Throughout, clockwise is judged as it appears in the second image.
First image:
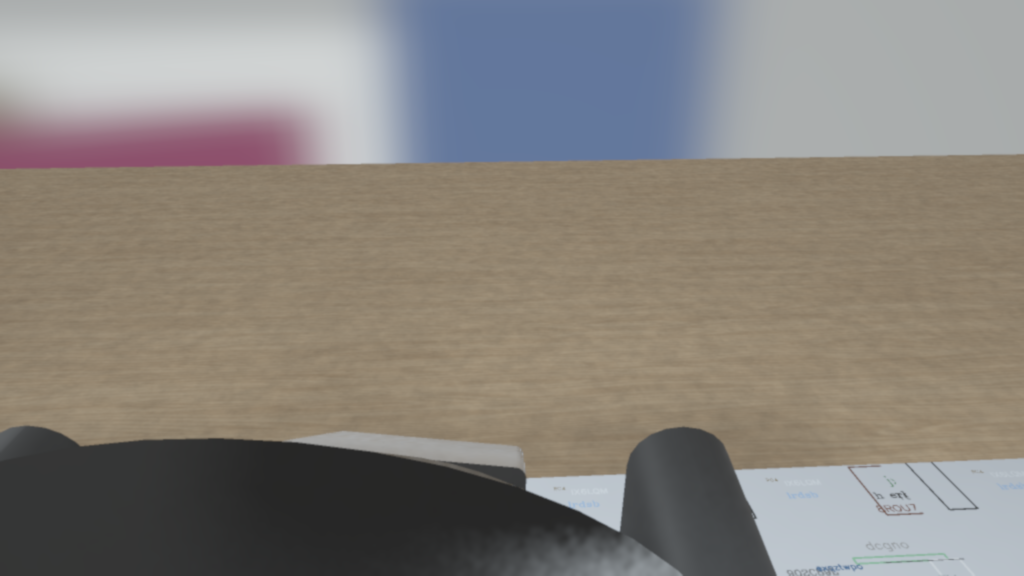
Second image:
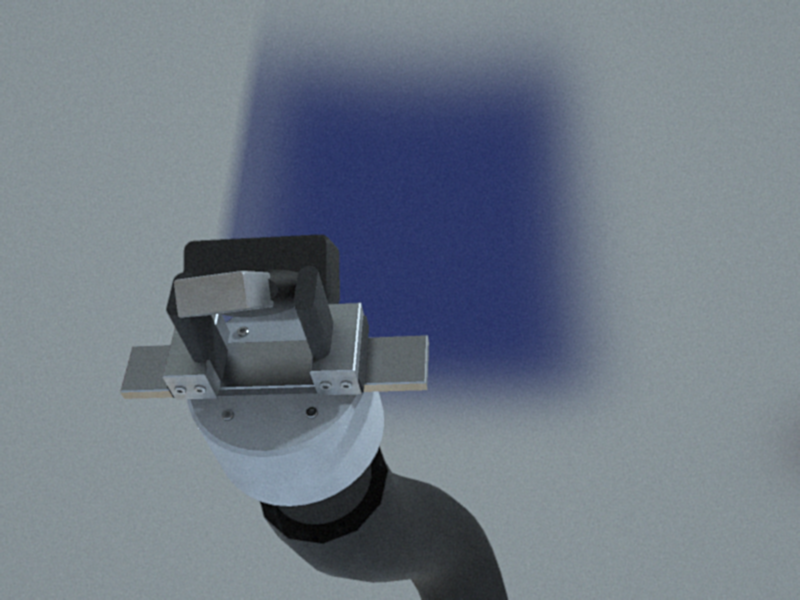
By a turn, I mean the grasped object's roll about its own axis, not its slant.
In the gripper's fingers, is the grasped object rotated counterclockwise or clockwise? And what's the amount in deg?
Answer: Counterclockwise, 5°
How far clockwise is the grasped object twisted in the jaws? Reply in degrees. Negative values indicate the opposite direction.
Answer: -5
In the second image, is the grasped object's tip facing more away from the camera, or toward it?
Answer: Toward
